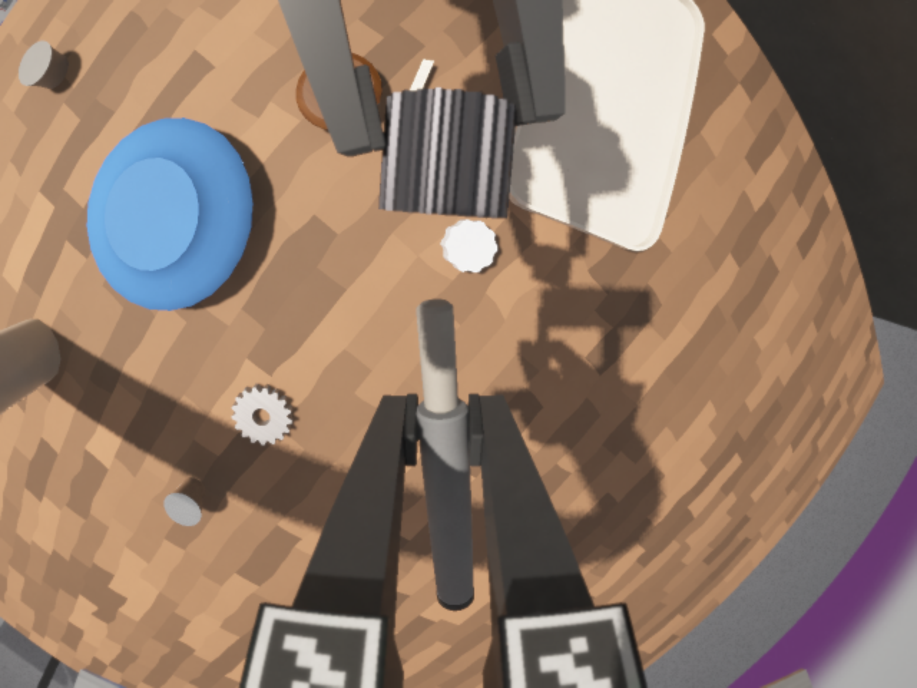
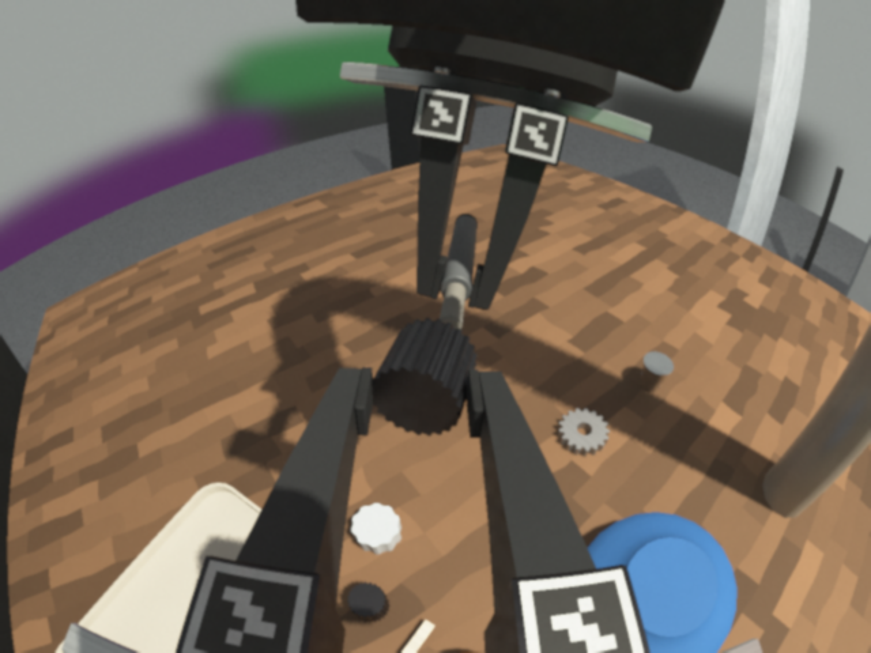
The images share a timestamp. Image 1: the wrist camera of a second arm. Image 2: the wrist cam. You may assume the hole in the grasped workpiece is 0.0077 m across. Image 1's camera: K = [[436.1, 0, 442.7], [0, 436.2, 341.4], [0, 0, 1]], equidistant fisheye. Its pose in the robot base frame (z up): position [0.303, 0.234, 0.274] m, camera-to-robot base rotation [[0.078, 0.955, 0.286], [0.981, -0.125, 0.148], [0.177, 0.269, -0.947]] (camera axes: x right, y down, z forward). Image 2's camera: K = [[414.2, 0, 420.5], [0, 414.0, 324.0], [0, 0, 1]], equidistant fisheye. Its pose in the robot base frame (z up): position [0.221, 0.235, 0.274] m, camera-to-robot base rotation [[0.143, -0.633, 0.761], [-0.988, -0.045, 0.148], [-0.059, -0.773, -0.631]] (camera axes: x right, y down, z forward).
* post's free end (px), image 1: (434, 303)
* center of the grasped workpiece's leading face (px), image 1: (442, 212)
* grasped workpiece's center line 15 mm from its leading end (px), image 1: (449, 130)
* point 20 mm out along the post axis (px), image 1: (427, 200)
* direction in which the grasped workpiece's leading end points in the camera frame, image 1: [-0.08, 0.94, 0.33]
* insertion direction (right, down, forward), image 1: [0.06, 0.92, 0.38]
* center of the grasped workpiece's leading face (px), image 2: (435, 352)
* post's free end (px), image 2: (450, 326)
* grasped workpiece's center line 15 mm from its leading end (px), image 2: (420, 389)
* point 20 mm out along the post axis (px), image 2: (443, 366)
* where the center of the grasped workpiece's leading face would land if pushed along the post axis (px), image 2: (442, 318)
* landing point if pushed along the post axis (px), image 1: (448, 306)
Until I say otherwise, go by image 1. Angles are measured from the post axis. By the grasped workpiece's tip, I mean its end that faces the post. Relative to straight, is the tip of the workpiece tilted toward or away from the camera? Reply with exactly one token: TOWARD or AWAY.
TOWARD
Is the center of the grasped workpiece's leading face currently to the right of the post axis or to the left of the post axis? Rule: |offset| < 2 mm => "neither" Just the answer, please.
right
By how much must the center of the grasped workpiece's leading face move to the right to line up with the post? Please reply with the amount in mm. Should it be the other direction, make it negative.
-2.7
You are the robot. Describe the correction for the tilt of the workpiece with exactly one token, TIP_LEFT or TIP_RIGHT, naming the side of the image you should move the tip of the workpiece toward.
TIP_RIGHT
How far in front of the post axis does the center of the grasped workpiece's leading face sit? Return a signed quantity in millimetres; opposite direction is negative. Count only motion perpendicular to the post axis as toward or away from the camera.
2.6
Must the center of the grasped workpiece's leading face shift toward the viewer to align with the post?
no
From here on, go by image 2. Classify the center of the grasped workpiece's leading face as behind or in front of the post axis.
in front
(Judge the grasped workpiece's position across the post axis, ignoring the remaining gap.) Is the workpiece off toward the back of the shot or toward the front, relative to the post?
Toward the front
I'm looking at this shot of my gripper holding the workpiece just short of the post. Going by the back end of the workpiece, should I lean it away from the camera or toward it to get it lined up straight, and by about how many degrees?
Toward the camera, 3°
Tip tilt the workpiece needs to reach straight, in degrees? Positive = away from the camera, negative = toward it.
+3°
